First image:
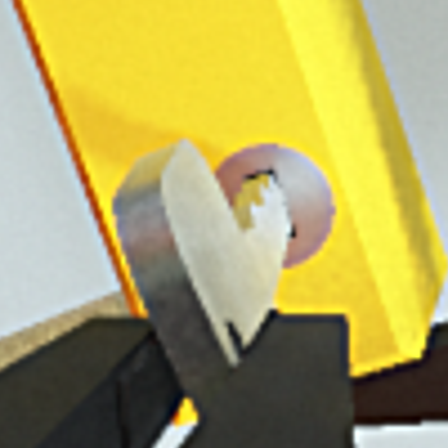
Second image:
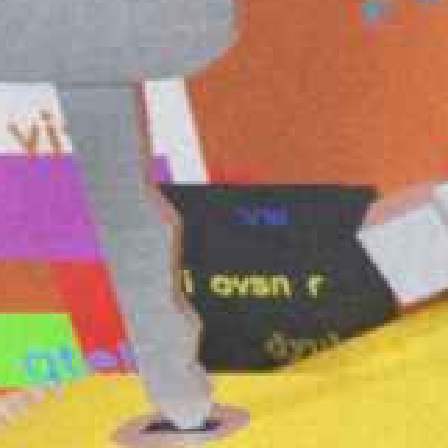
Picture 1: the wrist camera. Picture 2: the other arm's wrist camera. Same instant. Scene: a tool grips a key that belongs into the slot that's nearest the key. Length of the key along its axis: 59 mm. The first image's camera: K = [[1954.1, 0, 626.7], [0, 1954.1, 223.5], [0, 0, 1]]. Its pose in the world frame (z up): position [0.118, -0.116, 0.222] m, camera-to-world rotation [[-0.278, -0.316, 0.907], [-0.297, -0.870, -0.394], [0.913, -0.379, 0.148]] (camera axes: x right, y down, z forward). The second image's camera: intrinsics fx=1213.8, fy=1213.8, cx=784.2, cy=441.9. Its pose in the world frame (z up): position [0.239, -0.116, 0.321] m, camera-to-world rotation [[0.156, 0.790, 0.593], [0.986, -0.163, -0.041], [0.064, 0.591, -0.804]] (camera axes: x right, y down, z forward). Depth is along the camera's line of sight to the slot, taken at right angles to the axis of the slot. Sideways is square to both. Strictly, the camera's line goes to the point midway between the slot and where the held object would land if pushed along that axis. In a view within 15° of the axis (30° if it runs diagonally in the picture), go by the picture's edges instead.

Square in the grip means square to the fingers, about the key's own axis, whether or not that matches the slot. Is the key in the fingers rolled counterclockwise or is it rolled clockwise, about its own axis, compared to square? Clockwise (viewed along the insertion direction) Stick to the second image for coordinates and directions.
counterclockwise
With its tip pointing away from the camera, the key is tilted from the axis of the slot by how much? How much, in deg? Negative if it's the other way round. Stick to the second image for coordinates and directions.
5
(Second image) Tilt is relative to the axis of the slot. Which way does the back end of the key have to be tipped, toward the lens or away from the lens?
Away from the lens
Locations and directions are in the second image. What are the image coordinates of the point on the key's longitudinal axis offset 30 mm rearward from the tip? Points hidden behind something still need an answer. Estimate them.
(110, 117)
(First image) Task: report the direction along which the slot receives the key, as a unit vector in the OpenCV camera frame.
[0.00, -0.25, 0.97]
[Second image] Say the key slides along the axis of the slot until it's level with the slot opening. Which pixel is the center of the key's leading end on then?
(196, 427)
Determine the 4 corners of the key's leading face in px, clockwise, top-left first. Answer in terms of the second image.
(189, 416), (210, 415), (201, 427), (180, 428)
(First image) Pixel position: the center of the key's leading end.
(266, 193)
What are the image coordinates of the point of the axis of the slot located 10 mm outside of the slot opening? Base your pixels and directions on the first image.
(250, 233)
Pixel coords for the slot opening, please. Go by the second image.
(182, 426)
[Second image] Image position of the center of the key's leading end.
(195, 421)
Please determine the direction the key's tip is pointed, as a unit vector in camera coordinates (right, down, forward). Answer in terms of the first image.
[-0.11, -0.22, 0.97]
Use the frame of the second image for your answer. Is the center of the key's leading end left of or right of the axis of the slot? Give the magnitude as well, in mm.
right, 1 mm
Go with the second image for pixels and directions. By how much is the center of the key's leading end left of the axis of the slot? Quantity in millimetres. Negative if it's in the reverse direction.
-1
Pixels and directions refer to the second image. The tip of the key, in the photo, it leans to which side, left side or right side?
right
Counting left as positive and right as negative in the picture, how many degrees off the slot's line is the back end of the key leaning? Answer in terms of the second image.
4°
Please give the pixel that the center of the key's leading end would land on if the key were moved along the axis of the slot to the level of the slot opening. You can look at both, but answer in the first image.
(268, 191)
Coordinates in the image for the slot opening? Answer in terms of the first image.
(270, 207)
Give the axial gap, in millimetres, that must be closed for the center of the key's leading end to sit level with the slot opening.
1 mm
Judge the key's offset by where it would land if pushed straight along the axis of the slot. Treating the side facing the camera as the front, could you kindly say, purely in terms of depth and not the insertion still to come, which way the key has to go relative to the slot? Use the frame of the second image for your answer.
Toward the back
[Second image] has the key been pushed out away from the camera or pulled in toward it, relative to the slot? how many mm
pulled in toward the camera, 1 mm
